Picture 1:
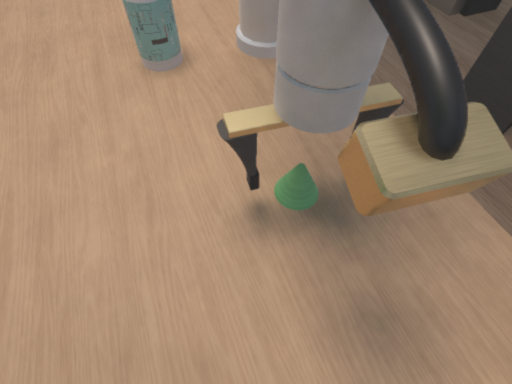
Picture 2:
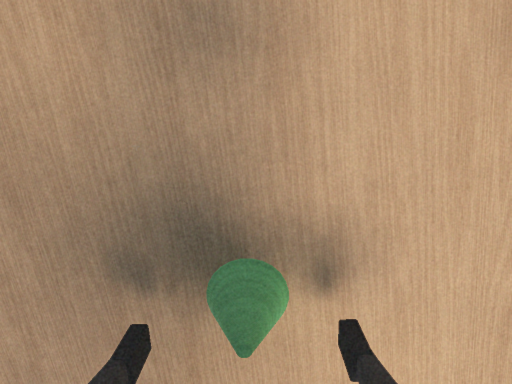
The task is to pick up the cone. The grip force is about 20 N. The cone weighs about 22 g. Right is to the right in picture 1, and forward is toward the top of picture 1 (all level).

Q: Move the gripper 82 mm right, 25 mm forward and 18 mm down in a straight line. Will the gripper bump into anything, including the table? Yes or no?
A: Yes
